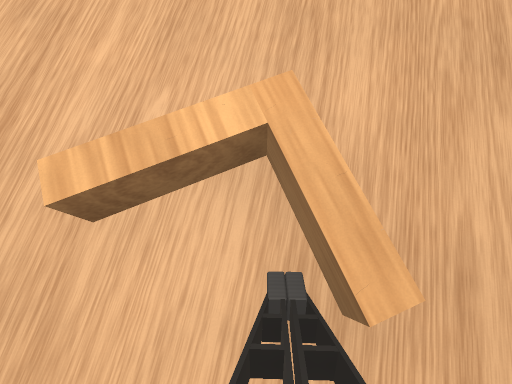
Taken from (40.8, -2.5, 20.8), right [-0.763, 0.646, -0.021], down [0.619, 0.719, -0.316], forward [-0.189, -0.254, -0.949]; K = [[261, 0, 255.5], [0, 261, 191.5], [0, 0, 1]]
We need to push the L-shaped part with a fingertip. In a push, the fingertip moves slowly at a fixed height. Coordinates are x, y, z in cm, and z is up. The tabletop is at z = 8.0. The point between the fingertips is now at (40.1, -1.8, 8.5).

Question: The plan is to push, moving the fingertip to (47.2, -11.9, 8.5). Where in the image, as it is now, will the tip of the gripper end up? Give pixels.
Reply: (38, 215)

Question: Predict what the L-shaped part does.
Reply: It slides along with almost no turn.
